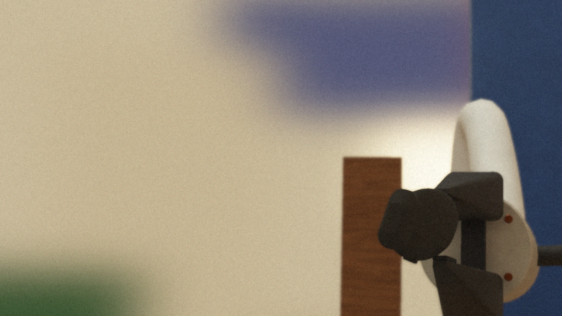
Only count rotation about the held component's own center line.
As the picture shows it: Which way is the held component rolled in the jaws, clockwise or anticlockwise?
Clockwise
